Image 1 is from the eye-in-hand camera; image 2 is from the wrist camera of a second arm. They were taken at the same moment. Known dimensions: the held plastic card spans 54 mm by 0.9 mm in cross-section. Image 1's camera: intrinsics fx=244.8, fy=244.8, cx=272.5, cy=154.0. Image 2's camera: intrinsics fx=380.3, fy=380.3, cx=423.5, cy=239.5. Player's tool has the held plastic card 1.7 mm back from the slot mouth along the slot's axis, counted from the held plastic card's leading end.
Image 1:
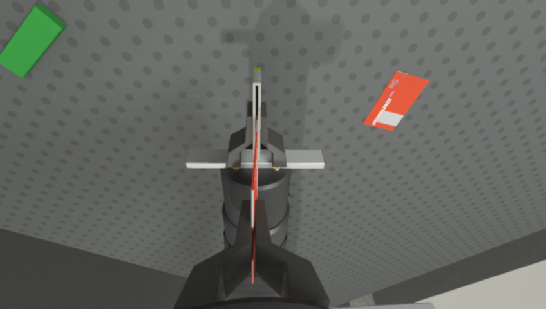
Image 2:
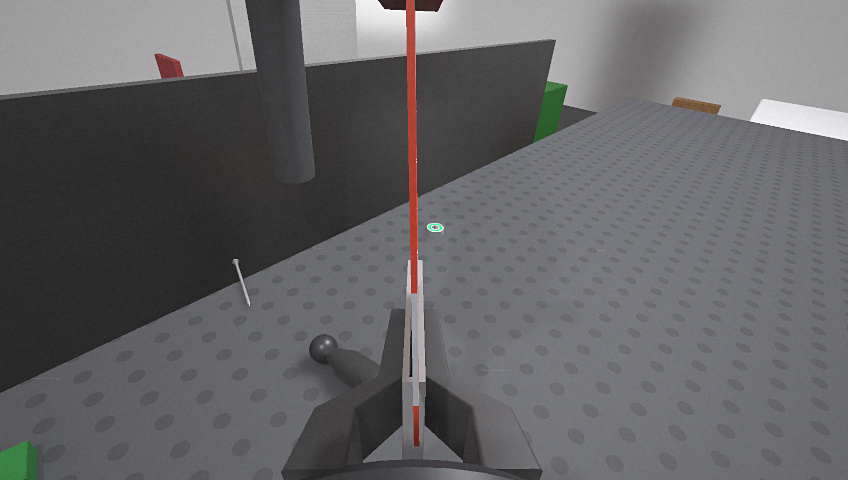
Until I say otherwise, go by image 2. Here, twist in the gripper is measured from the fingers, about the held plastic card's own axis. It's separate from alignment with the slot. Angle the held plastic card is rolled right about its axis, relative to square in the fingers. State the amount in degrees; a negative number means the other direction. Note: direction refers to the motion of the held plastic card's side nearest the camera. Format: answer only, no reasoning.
0
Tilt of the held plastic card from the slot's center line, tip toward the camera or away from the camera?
Toward
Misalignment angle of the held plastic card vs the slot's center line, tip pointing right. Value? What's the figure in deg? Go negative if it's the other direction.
1
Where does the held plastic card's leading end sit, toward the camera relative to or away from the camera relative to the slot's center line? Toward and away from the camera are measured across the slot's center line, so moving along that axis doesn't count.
Toward
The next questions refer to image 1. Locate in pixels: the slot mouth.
(256, 125)
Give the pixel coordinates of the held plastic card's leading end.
(257, 151)
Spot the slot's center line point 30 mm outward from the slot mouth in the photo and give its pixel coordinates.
(256, 145)
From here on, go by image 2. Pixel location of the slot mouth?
(414, 305)
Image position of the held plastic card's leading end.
(416, 347)
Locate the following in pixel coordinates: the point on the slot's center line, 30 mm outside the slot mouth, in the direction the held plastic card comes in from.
(415, 204)
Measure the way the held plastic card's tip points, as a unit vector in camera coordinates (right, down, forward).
[0.00, 0.94, 0.34]
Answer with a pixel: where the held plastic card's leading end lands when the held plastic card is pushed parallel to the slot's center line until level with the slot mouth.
(416, 353)
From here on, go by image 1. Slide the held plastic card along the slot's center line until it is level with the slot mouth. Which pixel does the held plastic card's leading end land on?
(257, 150)
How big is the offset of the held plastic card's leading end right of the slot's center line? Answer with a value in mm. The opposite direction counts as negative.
0.6
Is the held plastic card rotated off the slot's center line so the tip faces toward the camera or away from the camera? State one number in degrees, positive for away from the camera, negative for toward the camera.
3
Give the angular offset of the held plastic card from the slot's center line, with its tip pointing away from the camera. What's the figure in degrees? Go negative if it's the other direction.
3
